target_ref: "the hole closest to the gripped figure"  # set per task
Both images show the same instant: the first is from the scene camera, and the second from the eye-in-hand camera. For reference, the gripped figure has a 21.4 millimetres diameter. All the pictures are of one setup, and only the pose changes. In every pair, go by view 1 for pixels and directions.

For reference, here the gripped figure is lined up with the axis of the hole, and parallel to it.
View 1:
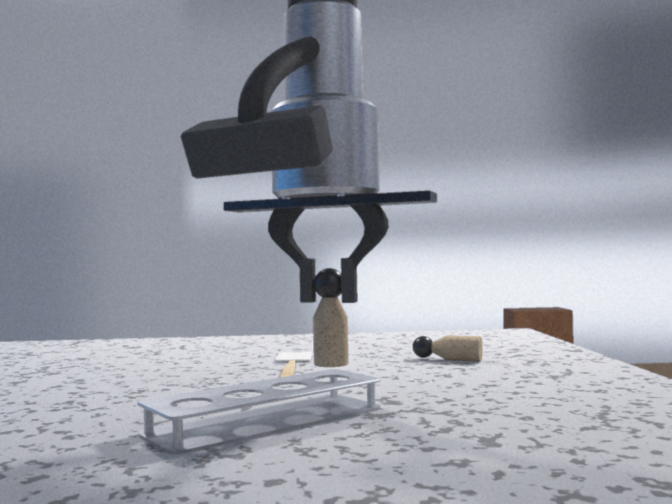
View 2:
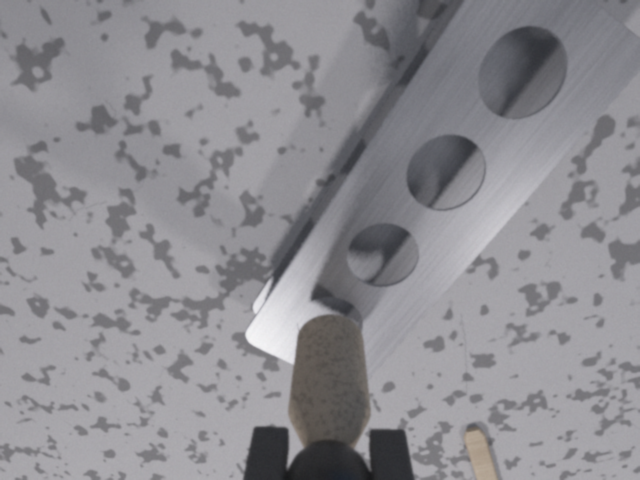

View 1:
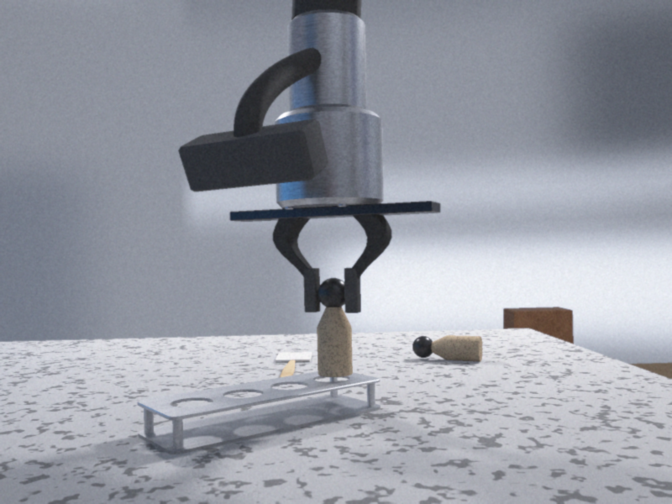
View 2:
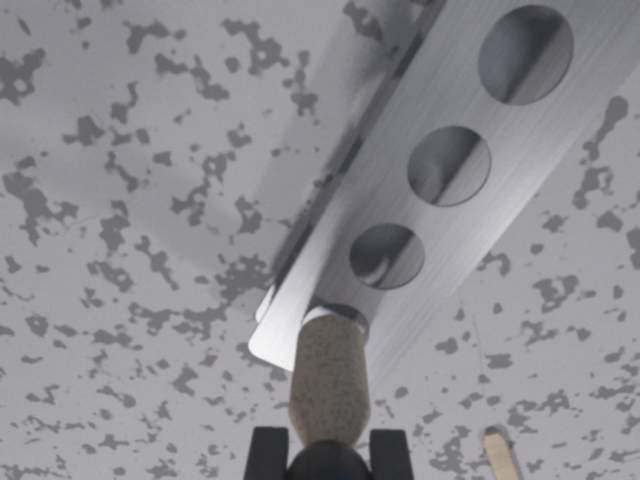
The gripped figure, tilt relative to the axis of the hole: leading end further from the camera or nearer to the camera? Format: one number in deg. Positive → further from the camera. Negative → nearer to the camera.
0

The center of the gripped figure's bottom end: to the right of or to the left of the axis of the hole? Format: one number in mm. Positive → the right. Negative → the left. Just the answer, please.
2.3

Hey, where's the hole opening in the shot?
[331, 378]

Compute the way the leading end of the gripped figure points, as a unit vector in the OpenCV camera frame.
[0.02, 1.00, 0.01]

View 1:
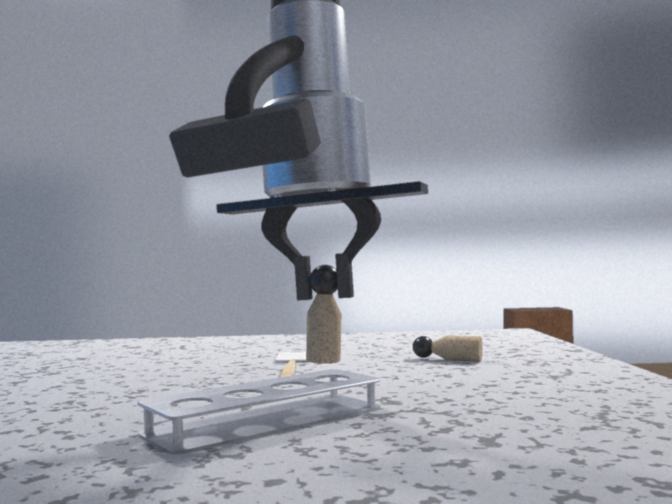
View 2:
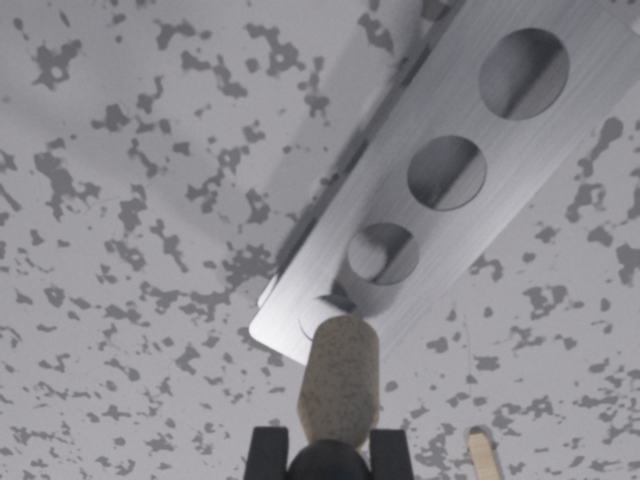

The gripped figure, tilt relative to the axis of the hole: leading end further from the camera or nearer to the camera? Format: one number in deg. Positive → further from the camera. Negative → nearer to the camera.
1

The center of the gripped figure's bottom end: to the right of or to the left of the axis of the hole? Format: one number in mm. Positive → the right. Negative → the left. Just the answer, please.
-4.9

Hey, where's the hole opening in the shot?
[331, 378]

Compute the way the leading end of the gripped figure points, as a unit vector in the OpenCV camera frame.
[-0.02, 1.00, 0.03]
